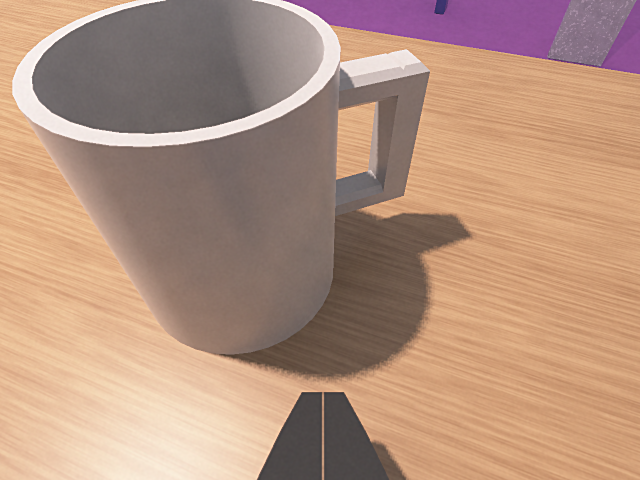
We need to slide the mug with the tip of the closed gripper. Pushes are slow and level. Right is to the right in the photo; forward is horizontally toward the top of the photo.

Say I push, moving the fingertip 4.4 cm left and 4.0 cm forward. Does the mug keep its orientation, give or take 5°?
No
